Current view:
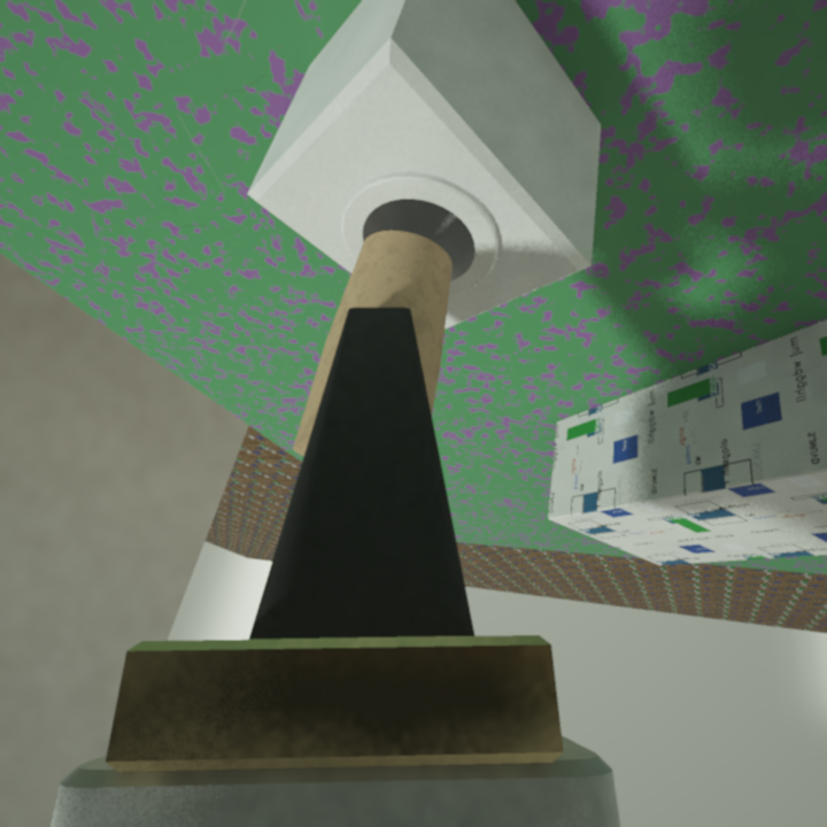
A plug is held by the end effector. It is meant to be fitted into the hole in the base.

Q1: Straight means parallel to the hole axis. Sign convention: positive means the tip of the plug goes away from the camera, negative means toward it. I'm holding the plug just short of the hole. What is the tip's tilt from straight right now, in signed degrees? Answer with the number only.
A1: -11
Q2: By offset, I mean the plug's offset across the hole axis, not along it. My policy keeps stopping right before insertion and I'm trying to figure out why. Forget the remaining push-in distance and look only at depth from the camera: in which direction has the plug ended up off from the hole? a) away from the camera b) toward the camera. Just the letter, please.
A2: a
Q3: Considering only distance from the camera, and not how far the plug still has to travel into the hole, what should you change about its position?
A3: Move it closer to the camera
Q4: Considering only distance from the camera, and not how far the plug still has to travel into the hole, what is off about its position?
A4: It is too far from the camera
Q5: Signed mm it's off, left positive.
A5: 1.5 mm
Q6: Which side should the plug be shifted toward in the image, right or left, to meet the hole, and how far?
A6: Right, 1.5 mm
